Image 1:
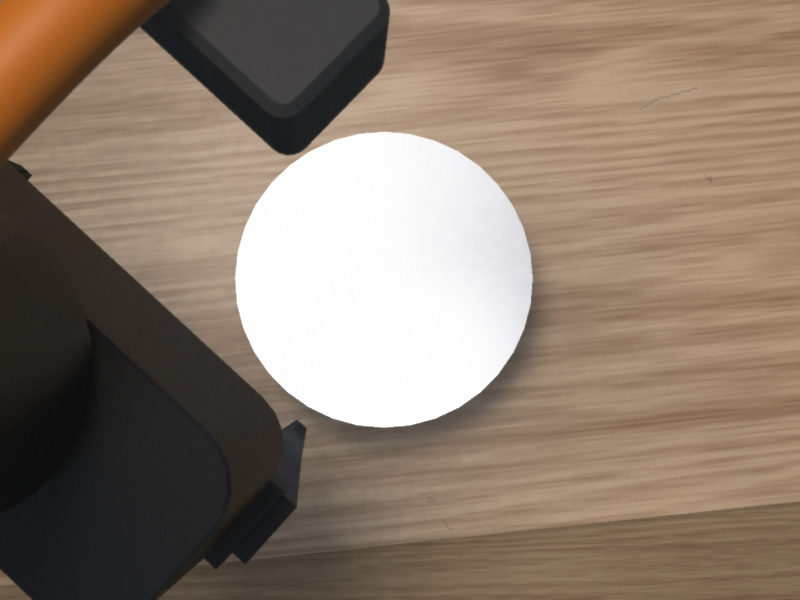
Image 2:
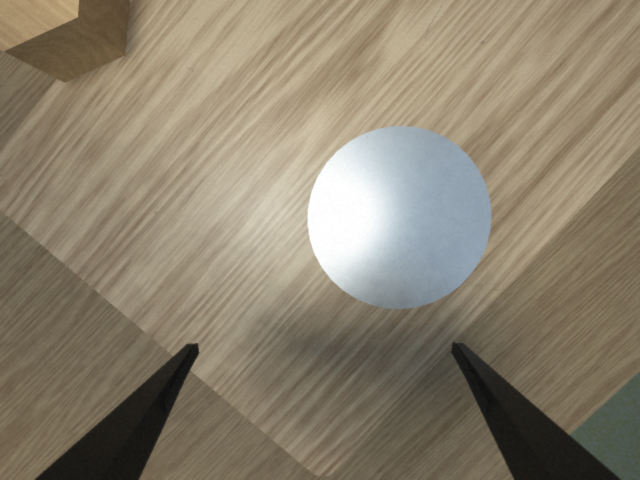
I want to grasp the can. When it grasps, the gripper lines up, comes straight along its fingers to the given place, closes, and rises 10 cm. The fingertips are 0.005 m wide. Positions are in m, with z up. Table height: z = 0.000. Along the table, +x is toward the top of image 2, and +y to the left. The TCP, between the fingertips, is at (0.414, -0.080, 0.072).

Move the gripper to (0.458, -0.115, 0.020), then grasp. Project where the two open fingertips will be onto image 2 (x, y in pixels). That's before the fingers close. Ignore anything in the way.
(302, 223) and (485, 222)

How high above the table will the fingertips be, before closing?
0.020 m

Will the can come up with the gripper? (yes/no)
yes
